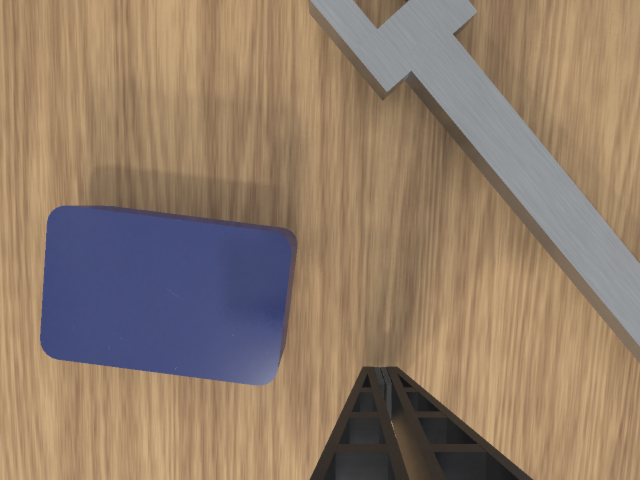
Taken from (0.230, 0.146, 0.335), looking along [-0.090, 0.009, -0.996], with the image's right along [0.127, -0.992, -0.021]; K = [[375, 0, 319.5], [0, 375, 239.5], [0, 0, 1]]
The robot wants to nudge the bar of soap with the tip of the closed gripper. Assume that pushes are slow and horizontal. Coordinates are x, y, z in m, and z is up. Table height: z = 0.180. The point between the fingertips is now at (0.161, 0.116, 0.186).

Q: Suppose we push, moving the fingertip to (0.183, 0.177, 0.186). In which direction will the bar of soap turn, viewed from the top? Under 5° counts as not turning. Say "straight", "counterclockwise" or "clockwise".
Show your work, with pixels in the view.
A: The push goes from (379, 383) to (238, 312).
In the view, it goes mostly left.
The center of mass is at (177, 289). Projected to the push's height, it's at (184, 285).
The push's line passes through the center of mass.
Pushing left, through the center of mass, slides it with almost no turn.
Answer: straight
